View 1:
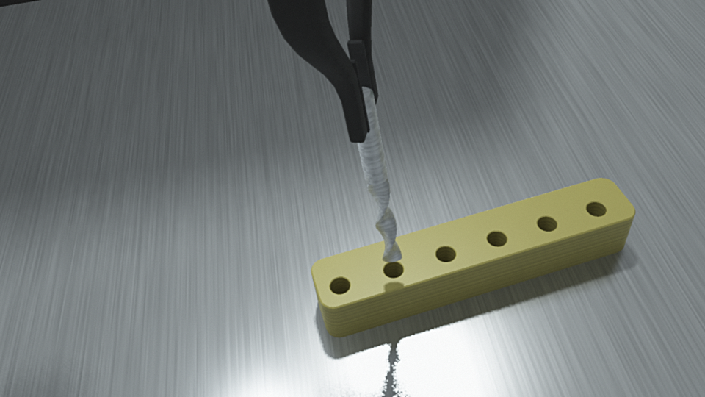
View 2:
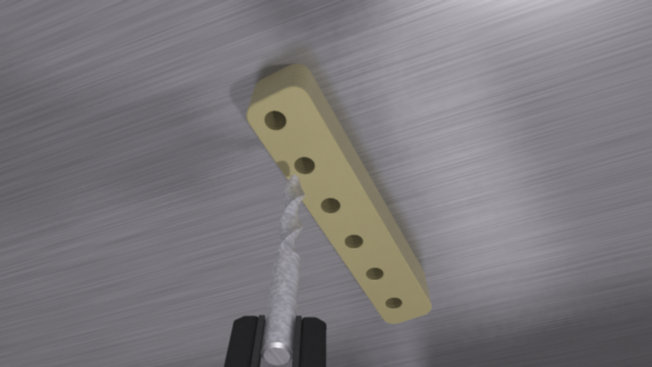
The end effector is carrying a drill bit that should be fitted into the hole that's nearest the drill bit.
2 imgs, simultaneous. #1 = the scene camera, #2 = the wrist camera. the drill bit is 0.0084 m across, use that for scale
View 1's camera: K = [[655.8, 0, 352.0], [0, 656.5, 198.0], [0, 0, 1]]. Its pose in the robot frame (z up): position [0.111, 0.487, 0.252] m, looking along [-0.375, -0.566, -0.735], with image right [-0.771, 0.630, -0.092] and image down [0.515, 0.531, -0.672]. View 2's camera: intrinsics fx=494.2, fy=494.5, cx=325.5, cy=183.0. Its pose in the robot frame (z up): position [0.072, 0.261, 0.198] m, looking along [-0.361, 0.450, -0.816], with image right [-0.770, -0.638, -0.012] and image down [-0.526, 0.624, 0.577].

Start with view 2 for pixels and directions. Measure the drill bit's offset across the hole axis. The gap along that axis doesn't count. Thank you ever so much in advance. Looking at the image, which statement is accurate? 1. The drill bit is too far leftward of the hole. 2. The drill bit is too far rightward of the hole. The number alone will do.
1
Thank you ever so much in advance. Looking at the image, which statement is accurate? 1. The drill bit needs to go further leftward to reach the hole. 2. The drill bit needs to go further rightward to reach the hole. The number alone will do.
2
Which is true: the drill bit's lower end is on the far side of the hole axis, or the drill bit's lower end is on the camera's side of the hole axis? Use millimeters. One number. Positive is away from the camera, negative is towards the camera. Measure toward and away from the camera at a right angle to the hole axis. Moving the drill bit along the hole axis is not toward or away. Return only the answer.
0.8
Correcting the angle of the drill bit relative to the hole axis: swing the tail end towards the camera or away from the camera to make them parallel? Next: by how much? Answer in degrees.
away, 4.3°
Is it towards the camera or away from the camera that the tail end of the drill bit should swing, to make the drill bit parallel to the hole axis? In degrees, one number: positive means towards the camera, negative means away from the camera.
-4.3
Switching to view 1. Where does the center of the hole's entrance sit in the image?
(393, 269)
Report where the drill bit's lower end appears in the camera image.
(392, 258)
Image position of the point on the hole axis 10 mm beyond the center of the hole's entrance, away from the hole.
(392, 255)
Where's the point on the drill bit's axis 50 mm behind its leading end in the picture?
(375, 172)
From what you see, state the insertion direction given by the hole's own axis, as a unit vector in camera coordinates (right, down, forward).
[0.09, 0.67, 0.73]
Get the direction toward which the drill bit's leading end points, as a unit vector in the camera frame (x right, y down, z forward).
[0.16, 0.68, 0.71]
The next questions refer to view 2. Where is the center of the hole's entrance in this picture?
(304, 166)
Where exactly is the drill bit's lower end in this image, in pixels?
(295, 183)
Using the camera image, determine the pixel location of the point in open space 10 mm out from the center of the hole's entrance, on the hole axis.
(303, 179)
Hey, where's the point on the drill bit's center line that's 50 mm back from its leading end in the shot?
(286, 264)
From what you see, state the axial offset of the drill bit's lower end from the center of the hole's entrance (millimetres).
11.7 mm
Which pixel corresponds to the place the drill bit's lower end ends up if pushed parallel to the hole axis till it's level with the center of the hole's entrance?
(297, 167)
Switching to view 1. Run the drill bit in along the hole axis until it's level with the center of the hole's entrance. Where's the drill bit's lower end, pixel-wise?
(393, 275)
